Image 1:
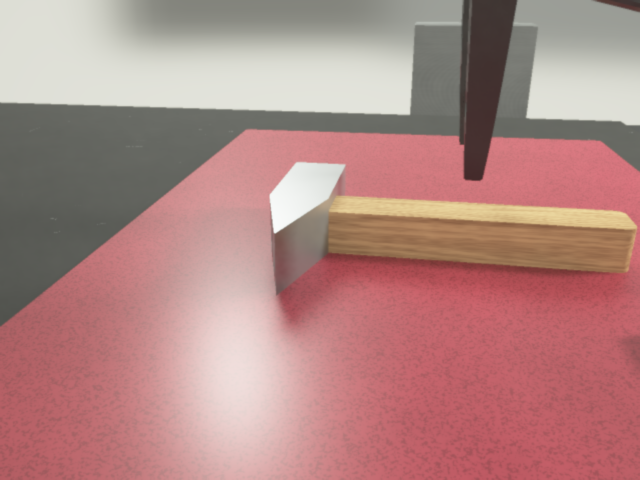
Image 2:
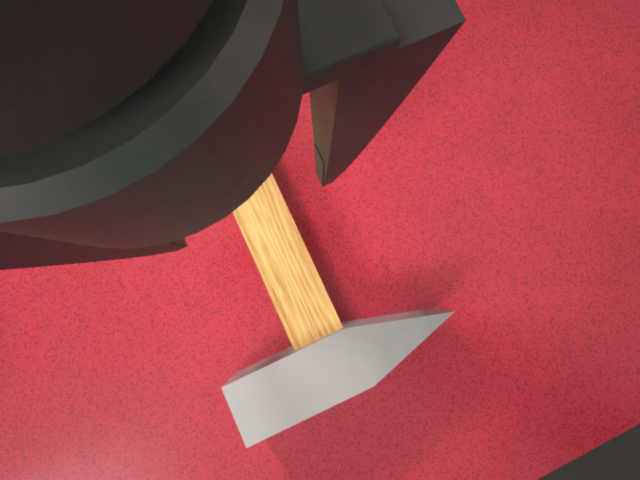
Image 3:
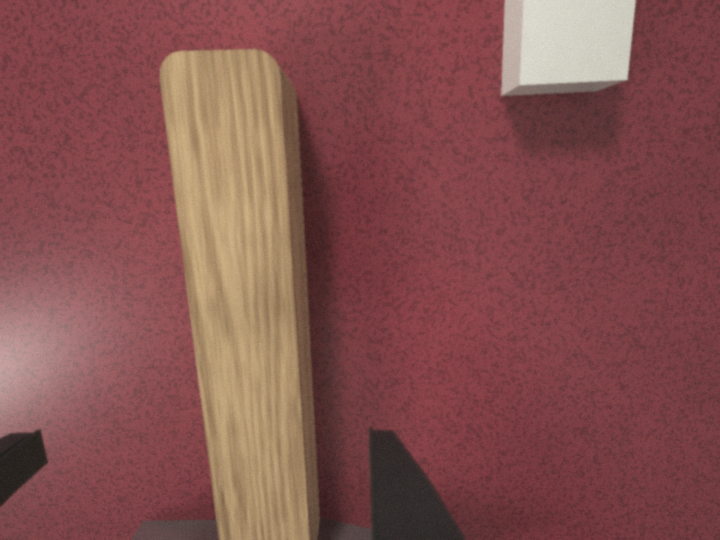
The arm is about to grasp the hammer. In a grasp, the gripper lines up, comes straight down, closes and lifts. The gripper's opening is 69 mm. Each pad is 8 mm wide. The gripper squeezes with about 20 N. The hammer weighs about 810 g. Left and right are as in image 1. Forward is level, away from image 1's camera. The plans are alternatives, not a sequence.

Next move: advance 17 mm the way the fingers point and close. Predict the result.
The fingers miss it, and close on air.

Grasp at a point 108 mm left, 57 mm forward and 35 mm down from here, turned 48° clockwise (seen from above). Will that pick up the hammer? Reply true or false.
false
